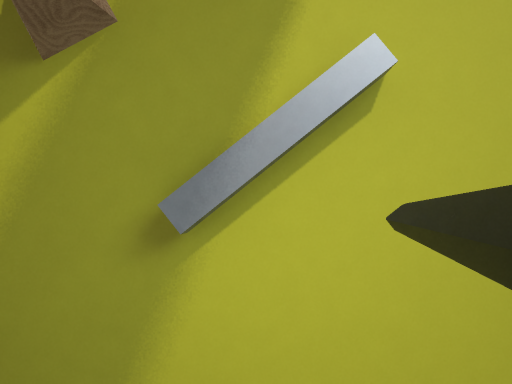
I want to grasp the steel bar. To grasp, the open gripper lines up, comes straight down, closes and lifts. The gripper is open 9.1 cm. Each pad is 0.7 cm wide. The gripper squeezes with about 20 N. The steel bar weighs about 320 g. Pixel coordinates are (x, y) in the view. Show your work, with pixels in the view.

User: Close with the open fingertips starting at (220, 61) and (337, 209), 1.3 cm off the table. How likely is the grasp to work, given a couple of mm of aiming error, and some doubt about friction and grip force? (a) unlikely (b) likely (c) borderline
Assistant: Way in: clear.
The fingers overlap it by 0.5 cm from their tips.
Width at the pads: 1.7 cm
Once gripped, the pads press on it head-on.
Weight: about 320 g
Center of mass: (277, 136), 0.0 cm horizontally from the middle of where it's gripped
The pads can hold that.
Answer: b
